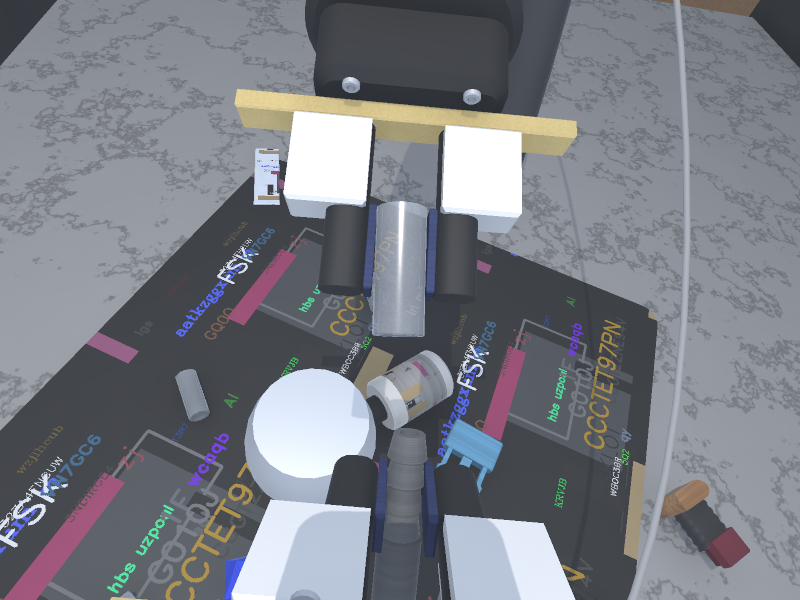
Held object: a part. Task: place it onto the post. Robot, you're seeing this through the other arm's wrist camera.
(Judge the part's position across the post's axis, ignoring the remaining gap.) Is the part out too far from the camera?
Yes

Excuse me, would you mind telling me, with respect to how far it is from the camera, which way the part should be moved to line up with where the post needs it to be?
Nearer the camera

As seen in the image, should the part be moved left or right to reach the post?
Right

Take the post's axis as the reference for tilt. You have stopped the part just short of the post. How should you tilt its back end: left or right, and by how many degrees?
Right, 4°

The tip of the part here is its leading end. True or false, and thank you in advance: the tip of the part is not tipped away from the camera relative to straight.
True

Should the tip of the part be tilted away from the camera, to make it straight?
Yes

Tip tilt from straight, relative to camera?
9° toward the camera.
